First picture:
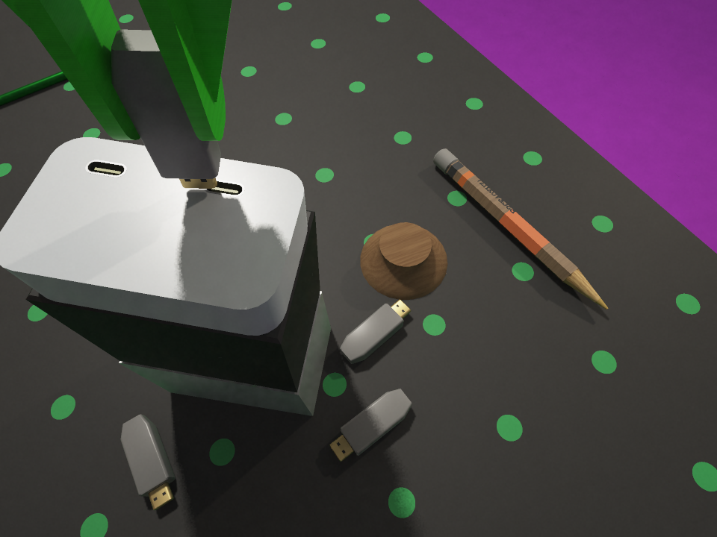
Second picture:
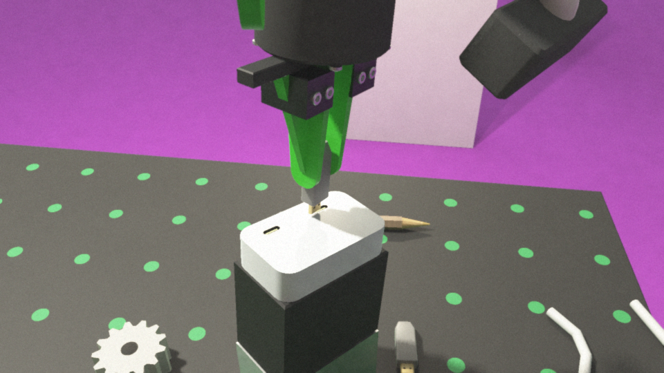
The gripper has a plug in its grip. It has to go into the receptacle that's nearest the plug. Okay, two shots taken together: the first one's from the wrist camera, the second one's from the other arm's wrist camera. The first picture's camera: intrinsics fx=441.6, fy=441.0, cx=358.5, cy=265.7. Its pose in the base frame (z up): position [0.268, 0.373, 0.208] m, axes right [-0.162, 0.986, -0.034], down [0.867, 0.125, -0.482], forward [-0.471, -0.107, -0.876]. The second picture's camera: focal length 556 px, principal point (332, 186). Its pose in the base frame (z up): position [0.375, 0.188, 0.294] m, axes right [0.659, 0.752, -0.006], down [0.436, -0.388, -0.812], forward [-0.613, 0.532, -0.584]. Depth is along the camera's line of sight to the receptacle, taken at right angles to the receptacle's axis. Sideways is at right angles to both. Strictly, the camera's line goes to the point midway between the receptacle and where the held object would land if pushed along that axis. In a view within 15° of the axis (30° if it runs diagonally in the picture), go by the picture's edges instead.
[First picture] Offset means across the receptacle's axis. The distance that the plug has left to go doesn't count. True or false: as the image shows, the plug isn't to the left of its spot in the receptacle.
False

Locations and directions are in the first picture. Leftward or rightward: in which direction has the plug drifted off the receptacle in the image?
Leftward

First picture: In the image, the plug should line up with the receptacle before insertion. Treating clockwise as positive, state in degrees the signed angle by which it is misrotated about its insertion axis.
-11.4°

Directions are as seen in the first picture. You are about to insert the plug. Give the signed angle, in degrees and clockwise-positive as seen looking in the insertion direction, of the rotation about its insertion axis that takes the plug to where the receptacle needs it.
+11.4°

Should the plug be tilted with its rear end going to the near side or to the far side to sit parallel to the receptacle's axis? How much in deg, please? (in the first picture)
0.2° to the far side
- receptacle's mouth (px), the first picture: (224, 187)
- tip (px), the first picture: (200, 184)
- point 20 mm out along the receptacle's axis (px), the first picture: (202, 126)
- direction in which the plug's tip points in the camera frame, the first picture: [-0.05, 0.47, 0.88]
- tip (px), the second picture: (314, 210)
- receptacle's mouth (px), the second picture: (320, 208)
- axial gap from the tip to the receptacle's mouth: 1.6 mm
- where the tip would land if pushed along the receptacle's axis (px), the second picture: (314, 213)
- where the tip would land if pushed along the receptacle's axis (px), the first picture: (201, 189)

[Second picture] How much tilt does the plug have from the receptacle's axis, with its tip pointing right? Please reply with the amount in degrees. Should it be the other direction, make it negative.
-0.2
